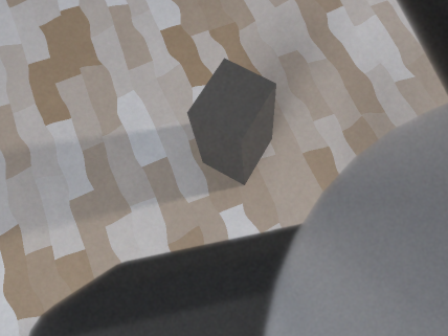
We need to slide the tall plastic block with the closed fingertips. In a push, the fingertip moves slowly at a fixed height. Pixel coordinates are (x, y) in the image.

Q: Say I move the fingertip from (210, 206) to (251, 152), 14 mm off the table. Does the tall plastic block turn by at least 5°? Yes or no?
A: Yes
